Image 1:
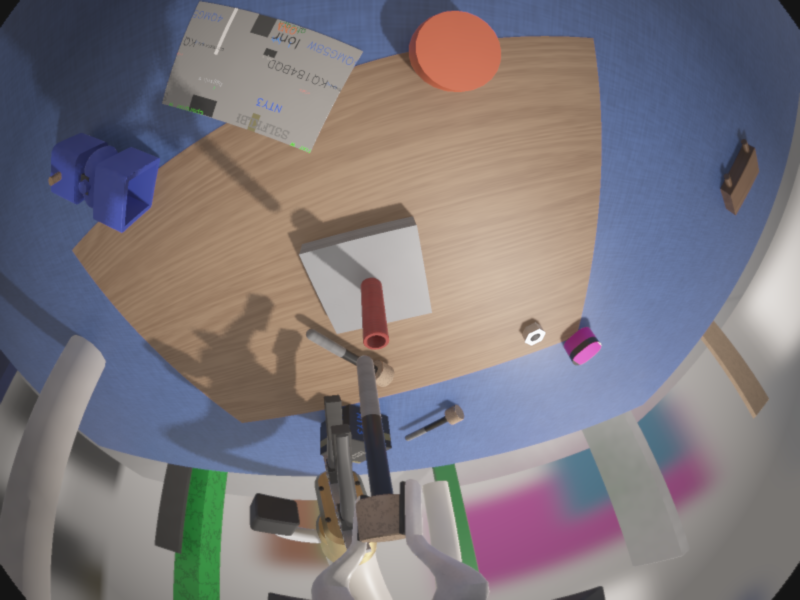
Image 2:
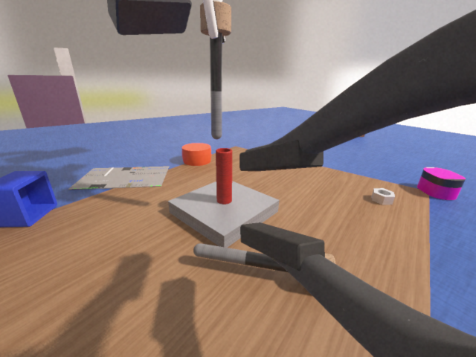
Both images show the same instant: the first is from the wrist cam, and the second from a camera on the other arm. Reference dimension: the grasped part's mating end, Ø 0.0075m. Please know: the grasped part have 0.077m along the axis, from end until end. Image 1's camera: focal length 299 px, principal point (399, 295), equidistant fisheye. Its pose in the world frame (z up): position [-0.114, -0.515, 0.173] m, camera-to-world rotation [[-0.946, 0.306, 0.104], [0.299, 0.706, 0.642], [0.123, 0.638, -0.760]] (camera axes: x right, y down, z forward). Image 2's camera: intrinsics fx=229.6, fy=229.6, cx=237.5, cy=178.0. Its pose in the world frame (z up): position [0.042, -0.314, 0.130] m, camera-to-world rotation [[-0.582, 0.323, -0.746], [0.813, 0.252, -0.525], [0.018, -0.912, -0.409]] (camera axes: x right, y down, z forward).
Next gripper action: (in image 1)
Swing the grasped part's rear end 2 deg to the left and 2 deg further from the camera, pivoting on its leading end. Move the grasped part 6.0 mm to the right. Then push it straight in.
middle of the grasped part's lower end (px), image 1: (364, 357)
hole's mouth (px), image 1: (376, 341)
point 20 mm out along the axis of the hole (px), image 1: (379, 377)
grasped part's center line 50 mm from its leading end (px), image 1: (377, 464)
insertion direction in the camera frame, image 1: [-0.12, -0.64, 0.76]
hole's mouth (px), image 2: (224, 150)
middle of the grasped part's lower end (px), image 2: (216, 139)
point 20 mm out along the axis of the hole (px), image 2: (223, 122)
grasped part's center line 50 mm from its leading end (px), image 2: (216, 58)
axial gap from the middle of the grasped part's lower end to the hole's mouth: 8.9 mm
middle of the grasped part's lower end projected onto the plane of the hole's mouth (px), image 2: (216, 151)
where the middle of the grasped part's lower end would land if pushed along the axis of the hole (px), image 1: (363, 342)
